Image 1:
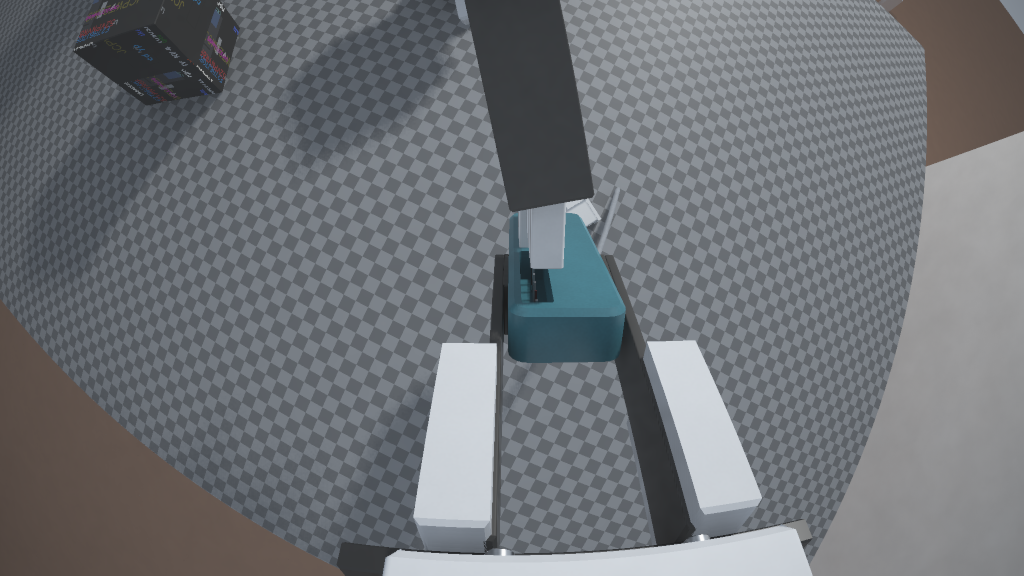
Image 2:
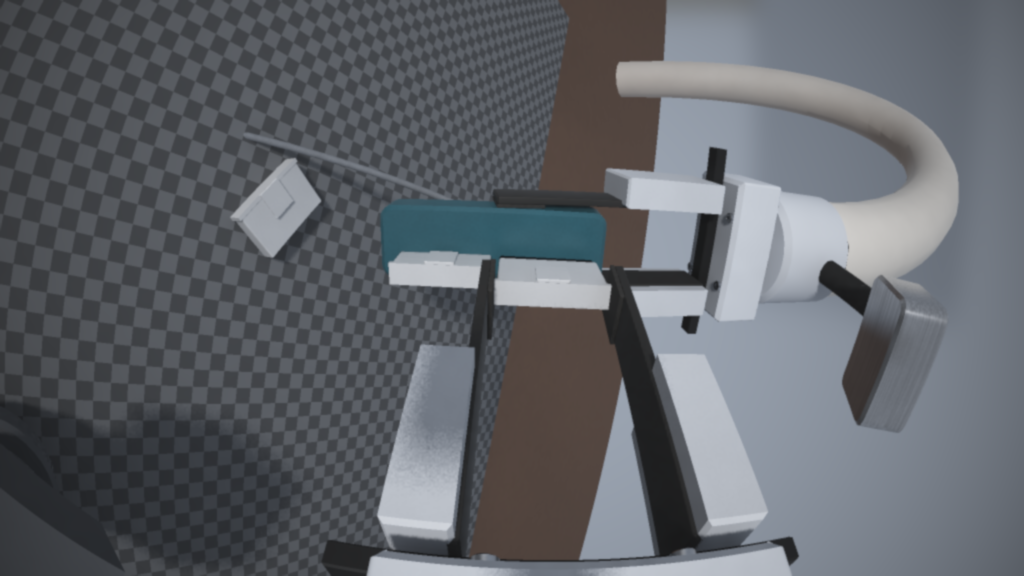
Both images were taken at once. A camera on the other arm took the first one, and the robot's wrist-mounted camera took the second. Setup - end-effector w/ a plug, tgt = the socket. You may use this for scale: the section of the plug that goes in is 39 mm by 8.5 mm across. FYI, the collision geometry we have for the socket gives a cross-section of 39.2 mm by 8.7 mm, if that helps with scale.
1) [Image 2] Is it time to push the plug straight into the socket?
Not yet. Move the plug 0.7 mm to the left and 2.1 mm further from the camera. Then push it straight in.
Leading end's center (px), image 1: x=542, y=244
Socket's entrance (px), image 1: x=534, y=273
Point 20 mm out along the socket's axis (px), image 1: x=535, y=210
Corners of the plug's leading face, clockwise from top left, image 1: x=526, y=224, x=551, y=224, x=563, y=269, x=530, y=269
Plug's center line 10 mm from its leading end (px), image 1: x=543, y=211
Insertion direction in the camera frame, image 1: [0.00, 0.91, 0.42]
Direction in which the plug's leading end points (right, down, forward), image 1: [0.00, 0.91, 0.42]
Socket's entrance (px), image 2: x=545, y=267
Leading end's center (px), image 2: x=547, y=270
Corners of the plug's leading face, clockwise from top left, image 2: x=499, y=257, x=596, y=262, x=594, y=282, x=498, y=277
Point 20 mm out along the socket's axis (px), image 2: x=548, y=284
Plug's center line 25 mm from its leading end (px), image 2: x=552, y=293
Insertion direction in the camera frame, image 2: [0.01, -0.36, 0.93]
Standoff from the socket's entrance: 9.6 mm
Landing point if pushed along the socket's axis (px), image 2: x=546, y=262
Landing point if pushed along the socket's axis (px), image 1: x=541, y=273
